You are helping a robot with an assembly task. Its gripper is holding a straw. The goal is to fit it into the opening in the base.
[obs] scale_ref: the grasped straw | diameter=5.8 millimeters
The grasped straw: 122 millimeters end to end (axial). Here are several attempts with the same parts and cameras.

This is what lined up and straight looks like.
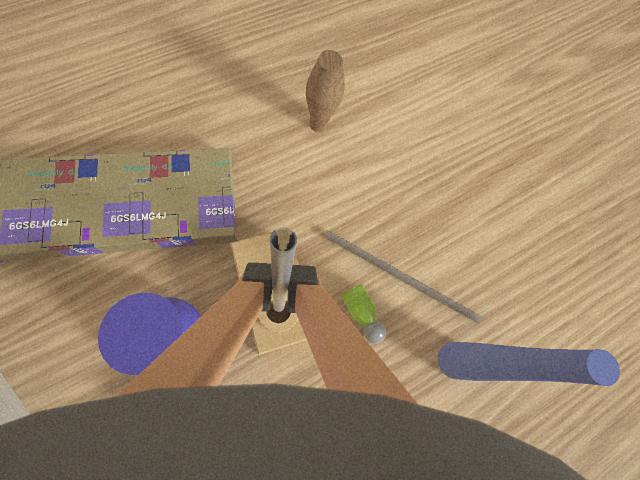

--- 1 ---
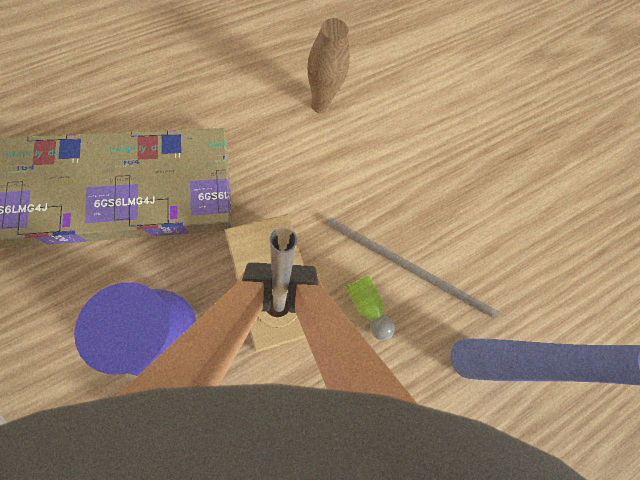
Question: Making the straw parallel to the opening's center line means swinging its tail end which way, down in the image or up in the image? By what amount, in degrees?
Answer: 0°

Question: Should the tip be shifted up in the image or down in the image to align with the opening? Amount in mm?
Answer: up, 1 mm

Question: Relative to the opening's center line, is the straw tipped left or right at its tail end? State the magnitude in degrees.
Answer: 0°

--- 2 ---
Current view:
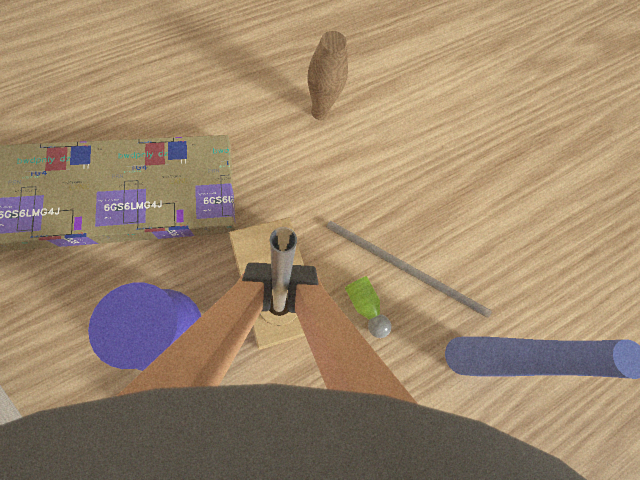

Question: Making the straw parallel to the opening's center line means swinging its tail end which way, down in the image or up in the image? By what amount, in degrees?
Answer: 0°

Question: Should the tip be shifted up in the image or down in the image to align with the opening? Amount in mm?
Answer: up, 3 mm

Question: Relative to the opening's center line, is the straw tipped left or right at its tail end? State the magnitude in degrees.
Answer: 0°

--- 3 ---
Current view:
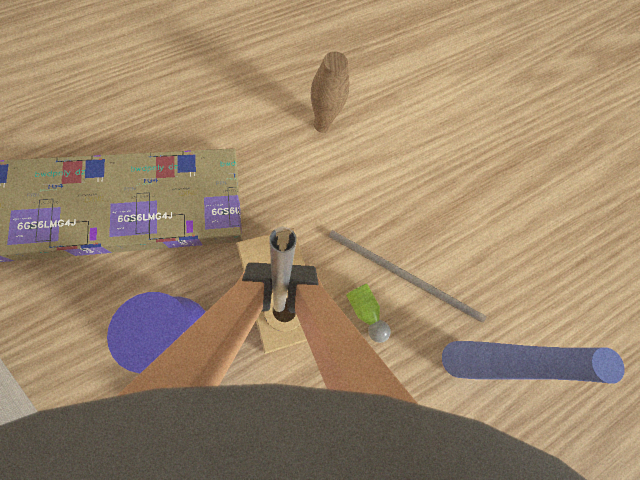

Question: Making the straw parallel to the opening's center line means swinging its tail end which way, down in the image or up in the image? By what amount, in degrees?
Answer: 0°

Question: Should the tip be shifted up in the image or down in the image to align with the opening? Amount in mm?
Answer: up, 1 mm

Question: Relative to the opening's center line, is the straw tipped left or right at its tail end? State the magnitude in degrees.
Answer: 0°

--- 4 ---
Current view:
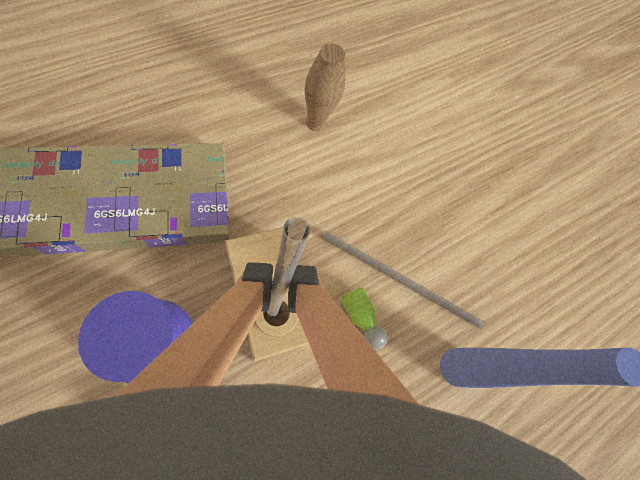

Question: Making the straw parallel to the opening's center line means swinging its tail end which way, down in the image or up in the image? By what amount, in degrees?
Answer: 0°

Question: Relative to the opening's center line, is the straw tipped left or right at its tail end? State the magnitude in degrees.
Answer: 0°
